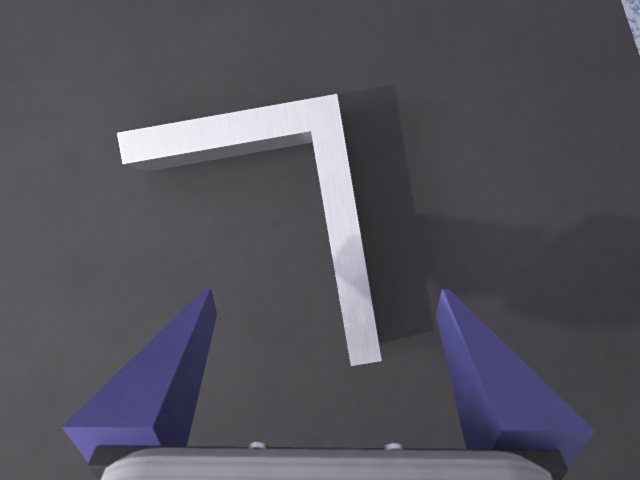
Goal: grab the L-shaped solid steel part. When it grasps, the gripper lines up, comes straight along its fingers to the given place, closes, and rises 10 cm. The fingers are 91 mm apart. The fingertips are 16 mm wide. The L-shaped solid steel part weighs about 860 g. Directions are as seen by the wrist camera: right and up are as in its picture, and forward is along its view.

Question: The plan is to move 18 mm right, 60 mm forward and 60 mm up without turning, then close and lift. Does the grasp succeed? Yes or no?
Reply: Yes

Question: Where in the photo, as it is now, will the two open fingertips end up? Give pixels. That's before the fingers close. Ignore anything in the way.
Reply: [275, 176] and [439, 176]

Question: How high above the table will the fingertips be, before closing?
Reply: 12 mm

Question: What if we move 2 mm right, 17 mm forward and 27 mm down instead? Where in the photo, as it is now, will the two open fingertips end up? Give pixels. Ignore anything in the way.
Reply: [228, 355] and [431, 356]

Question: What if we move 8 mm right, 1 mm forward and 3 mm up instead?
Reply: [234, 293] and [457, 294]

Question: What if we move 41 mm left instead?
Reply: [114, 301] and [337, 301]

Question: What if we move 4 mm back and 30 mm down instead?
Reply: [211, 377] and [441, 379]
